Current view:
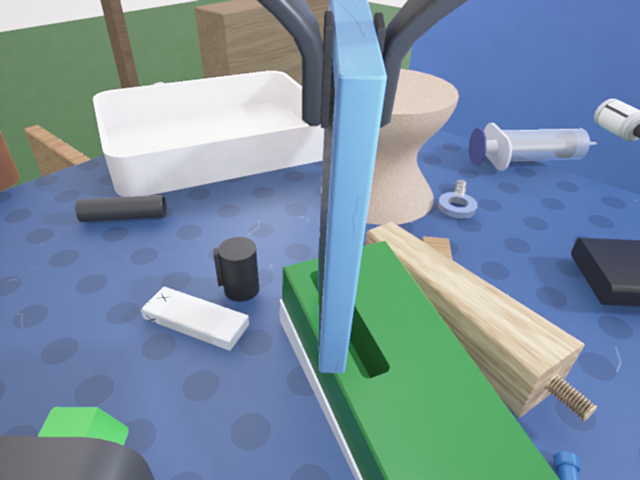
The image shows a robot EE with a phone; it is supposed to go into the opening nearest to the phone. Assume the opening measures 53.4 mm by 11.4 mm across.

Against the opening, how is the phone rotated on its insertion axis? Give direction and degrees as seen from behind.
Clockwise 22.4°
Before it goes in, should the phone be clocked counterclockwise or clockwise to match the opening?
counterclockwise
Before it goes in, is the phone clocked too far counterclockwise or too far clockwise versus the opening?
clockwise
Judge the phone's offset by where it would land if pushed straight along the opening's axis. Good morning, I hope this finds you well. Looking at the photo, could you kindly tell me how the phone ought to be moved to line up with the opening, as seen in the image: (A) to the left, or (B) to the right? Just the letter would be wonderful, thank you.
B
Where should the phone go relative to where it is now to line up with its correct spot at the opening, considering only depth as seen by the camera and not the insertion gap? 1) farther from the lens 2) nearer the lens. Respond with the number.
1
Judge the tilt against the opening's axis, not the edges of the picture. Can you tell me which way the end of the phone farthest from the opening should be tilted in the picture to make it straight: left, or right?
Right
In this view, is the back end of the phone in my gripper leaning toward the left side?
Yes
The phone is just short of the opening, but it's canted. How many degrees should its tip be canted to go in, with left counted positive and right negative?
+1.9°
